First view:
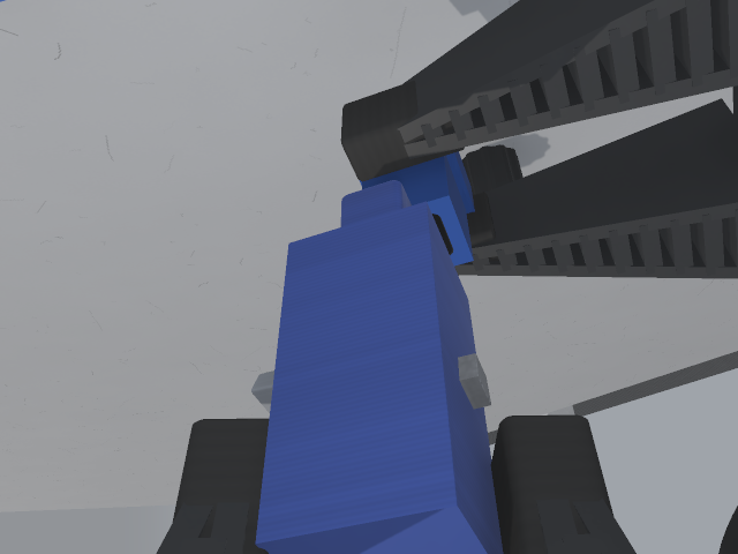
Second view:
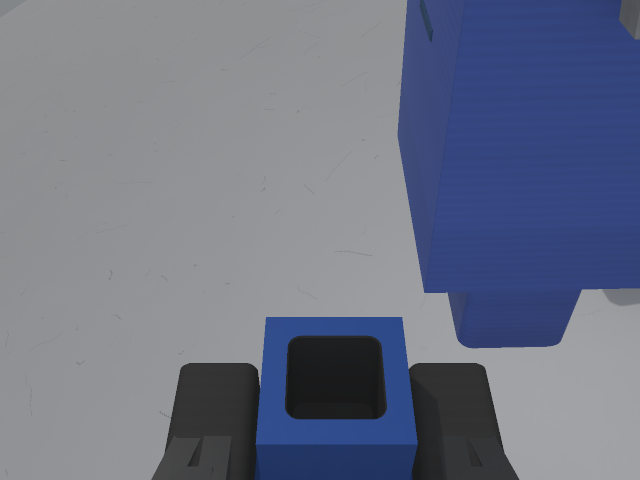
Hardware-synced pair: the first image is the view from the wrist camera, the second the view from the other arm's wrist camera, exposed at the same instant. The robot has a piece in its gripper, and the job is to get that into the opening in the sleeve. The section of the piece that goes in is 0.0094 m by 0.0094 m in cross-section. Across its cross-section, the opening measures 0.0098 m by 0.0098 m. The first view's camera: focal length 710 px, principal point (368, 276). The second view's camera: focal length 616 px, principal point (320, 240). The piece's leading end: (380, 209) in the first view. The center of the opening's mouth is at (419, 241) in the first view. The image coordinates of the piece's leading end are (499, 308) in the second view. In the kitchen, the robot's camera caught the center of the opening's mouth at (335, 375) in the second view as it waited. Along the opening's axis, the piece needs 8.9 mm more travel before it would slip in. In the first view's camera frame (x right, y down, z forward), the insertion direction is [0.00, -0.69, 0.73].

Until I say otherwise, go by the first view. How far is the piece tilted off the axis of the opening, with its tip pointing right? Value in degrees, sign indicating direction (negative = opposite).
0
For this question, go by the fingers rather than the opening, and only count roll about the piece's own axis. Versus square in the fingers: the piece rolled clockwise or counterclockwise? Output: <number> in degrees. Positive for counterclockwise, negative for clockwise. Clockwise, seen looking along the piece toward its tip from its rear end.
21
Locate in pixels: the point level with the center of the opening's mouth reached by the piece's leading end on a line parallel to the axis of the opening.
(379, 174)
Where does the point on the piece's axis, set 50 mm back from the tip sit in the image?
(389, 528)
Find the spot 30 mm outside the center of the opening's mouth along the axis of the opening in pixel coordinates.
(429, 379)
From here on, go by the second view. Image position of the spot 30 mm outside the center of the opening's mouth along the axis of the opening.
(342, 131)
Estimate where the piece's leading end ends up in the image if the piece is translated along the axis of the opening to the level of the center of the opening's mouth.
(482, 363)
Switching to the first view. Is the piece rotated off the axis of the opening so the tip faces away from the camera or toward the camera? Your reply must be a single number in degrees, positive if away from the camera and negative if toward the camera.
-1
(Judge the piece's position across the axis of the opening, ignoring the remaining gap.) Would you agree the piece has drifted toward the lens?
Yes
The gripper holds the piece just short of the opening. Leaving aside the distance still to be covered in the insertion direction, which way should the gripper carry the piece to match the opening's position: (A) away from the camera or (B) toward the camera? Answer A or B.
A
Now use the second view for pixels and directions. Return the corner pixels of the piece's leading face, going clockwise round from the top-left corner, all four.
(445, 275), (534, 273), (560, 346), (460, 348)
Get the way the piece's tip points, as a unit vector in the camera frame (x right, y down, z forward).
[0.03, 0.72, 0.70]
